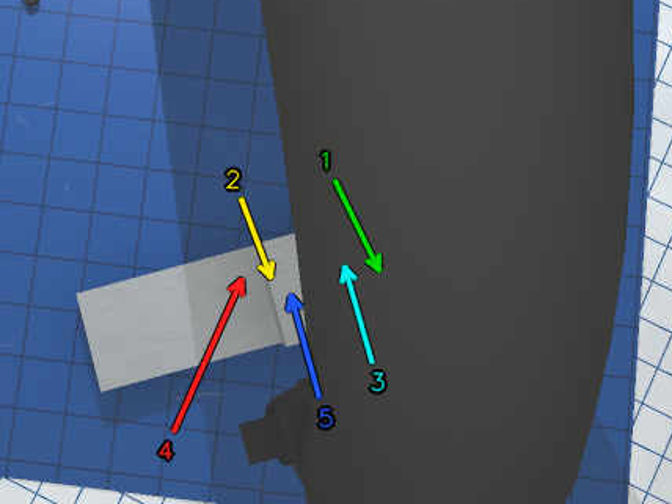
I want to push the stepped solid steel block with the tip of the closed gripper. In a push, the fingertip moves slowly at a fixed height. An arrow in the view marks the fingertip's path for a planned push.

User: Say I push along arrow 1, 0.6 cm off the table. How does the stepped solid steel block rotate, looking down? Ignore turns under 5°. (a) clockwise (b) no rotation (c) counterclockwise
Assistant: a
